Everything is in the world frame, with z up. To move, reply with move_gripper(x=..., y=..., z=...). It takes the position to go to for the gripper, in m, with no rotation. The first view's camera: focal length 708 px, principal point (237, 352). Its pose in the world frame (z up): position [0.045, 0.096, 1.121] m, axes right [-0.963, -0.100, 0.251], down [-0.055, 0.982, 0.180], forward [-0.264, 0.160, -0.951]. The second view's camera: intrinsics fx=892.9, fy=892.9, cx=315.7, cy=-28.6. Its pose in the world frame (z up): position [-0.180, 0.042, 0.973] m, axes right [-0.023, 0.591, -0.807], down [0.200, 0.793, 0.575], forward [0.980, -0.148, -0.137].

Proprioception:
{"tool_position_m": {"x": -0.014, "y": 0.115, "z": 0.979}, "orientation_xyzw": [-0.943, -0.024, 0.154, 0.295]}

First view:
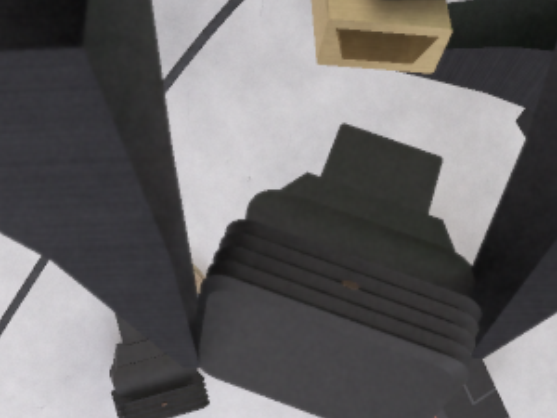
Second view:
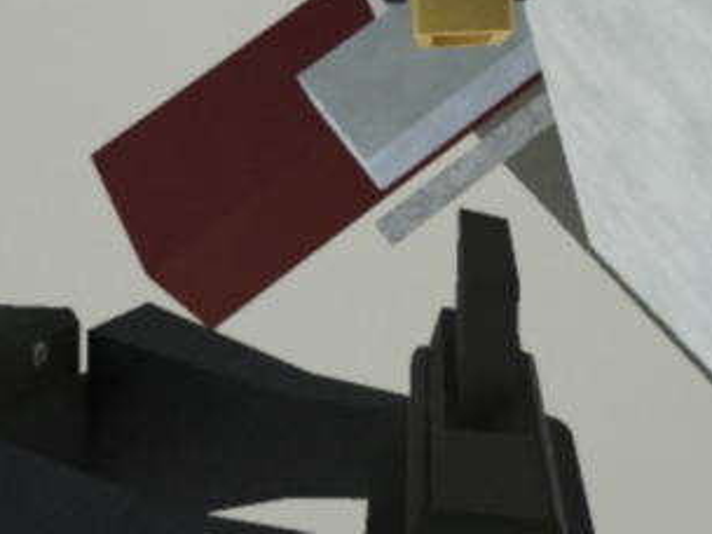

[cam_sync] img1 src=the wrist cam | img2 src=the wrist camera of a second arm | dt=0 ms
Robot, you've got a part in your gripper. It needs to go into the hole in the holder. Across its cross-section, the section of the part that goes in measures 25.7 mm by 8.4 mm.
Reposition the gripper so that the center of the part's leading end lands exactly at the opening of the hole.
move_gripper(x=-0.017, y=0.087, z=0.963)
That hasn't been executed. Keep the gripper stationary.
move_gripper(x=-0.014, y=0.115, z=0.979)
